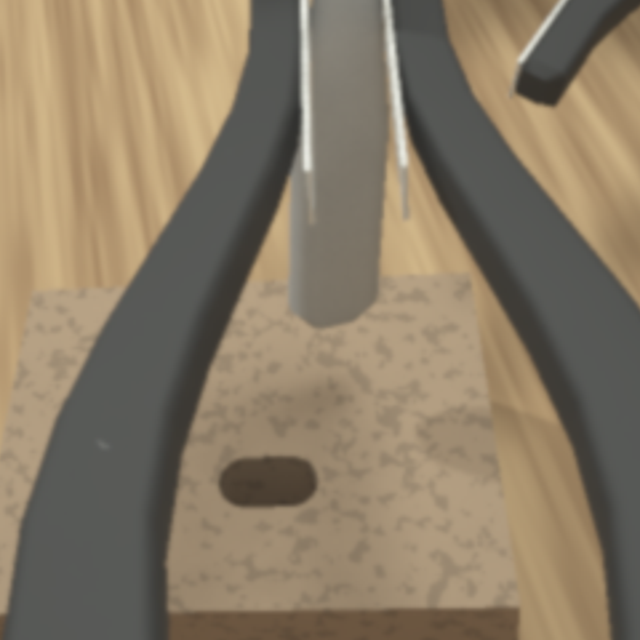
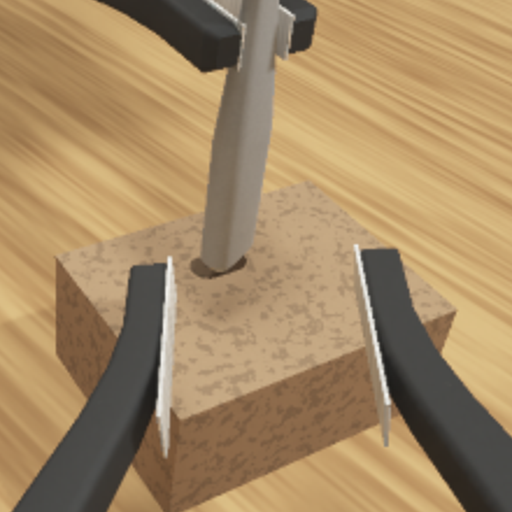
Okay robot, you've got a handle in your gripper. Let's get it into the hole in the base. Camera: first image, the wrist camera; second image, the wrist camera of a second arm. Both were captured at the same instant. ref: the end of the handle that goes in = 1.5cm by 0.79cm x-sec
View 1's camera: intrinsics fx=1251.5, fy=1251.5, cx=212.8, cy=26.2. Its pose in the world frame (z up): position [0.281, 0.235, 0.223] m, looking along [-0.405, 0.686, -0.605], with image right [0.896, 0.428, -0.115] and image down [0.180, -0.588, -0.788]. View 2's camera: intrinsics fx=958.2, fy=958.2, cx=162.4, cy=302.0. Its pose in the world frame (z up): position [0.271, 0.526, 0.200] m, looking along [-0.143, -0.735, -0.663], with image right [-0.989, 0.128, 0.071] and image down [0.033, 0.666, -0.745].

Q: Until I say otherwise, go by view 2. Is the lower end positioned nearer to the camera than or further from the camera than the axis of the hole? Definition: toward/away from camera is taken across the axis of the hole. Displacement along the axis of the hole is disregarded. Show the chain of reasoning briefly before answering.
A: View 2: lower end at (225, 259), hole at (218, 263)
View 1: lower end at (332, 315), hole at (268, 481)
Let g be the gap along the axis, d the offset away from view 2's camera, and s the offset to the right in view 2
s ≈ 1.6 mm
In view 2 it looks 1.1 mm out along the axis: 0.78 g + 0.63 d = 1.1
In view 1 it looks 23.7 mm out along the axis: 0.54 g - 0.58 d + 0.61 s = 23.7
Solving: g = 18.9 mm, d = -21.6 mm
Final answer: Nearer

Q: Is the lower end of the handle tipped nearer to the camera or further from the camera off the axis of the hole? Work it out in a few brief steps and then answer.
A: If it were straight, the handle would be seen about 51° from end-on
It's seen about 44° from end-on
Its tail end leans 51 - 44 = 7° nearer to the camera, so its lower end points further from the camera
Final answer: Further

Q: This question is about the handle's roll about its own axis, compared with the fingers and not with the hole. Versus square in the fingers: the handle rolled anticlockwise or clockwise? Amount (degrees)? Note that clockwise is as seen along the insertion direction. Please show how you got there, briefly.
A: Across its lower end, its midline runs from (217, 254) to (233, 264)
Square in the fingers, that would run from (220, 253) to (230, 266)
So it's rolled about 20° anticlockwise
Final answer: Anticlockwise, 20°

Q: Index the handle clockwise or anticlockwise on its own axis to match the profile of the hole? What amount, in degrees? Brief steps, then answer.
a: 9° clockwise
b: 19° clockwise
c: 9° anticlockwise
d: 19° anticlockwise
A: Across its lower end, its midline runs from (217, 254) to (233, 264)
Matched to the hole, that would run from (220, 253) to (230, 266)
So it's rolled about 19° anticlockwise
Final answer: b

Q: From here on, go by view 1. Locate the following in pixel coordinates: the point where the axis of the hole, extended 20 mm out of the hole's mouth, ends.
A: (256, 407)

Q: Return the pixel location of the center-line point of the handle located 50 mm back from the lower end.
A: (343, 61)

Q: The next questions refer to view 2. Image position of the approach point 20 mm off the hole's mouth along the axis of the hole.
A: (226, 202)

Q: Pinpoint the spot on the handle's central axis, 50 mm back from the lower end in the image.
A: (249, 84)

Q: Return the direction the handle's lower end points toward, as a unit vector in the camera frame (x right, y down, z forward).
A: [-0.04, 0.65, 0.76]

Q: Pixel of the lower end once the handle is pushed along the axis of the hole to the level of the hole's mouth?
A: (216, 318)

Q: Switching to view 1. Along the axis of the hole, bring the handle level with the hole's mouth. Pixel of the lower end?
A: (338, 386)

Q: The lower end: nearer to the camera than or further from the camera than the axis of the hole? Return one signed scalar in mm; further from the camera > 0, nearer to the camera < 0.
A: 16.9

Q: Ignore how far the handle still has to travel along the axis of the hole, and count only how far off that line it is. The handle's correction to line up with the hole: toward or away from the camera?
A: Toward
